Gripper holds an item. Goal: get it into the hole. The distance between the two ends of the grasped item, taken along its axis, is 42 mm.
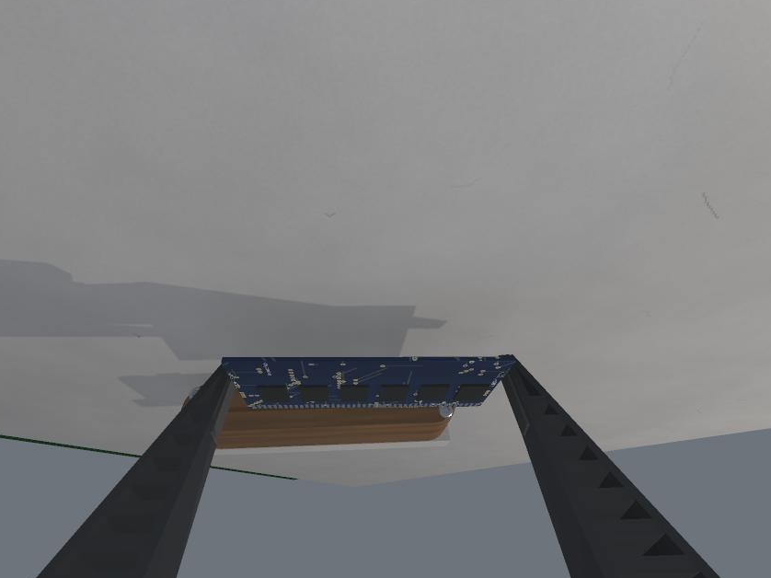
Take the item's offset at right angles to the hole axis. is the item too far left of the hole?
no
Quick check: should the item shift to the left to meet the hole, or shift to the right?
It should shift to the left.
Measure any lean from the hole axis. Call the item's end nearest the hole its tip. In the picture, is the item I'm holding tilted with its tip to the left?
Yes
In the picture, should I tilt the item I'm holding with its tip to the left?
No
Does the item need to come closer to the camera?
No.
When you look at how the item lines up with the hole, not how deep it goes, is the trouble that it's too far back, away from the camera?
No
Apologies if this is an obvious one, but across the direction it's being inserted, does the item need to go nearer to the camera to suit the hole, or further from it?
further
